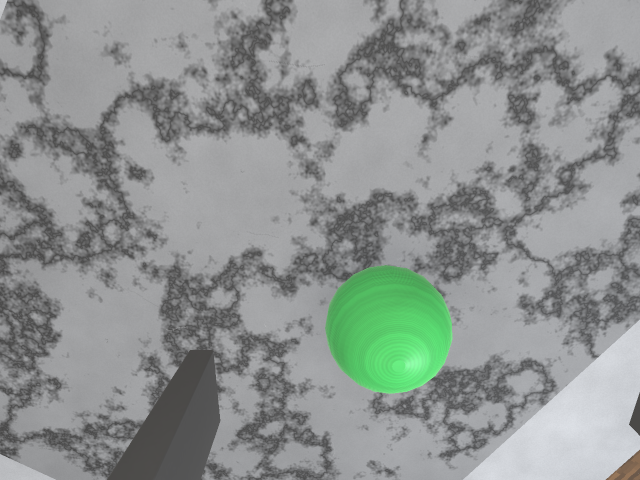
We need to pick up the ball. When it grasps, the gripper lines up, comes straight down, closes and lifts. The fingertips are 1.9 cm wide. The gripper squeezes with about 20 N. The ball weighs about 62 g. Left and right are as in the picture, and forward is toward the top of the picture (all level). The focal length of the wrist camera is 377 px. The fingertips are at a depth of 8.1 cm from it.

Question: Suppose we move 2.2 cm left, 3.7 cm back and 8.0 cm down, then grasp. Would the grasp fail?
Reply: Yes.

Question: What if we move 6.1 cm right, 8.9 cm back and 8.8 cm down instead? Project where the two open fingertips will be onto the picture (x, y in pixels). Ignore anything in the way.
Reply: (397, 413) and (576, 414)

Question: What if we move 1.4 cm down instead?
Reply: (232, 347) and (594, 350)

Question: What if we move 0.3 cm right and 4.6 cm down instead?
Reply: (261, 292) and (537, 294)

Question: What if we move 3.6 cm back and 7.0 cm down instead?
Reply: (268, 344) and (484, 346)

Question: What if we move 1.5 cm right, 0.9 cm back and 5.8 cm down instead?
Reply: (300, 297) and (547, 299)

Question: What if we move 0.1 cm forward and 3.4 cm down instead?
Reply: (246, 305) and (550, 308)

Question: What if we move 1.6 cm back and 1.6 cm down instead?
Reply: (238, 396) and (576, 398)
